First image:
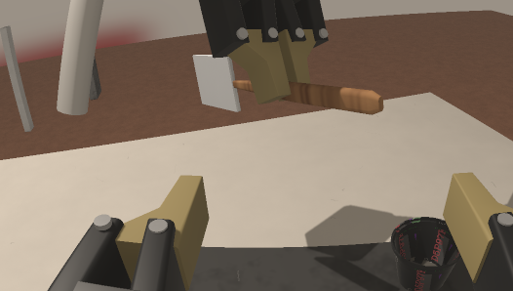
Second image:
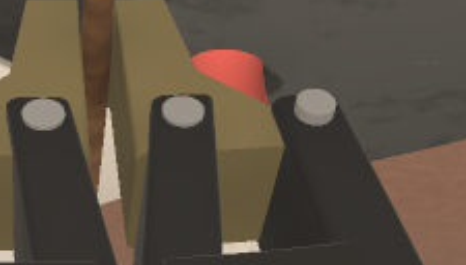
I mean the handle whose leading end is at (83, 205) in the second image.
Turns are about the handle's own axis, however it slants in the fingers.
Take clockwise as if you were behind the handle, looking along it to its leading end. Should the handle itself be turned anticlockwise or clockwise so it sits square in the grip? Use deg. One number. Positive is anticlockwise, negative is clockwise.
9.9
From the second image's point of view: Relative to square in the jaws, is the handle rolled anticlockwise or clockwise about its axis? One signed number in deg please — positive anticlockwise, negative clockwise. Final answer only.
-9.9
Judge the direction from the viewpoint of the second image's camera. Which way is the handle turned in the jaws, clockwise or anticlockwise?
Clockwise
